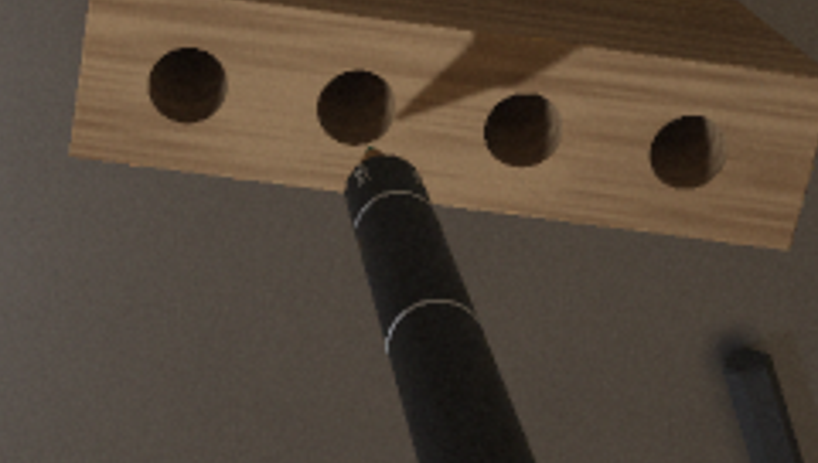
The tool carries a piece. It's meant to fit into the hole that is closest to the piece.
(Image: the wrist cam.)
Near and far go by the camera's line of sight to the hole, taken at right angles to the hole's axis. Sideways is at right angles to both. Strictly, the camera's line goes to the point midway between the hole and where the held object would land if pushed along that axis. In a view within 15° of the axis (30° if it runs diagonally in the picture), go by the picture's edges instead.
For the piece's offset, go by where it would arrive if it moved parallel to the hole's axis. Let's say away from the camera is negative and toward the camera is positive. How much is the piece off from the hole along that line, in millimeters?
-4.2 mm
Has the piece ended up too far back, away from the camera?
Yes
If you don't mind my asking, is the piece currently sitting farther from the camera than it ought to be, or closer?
farther
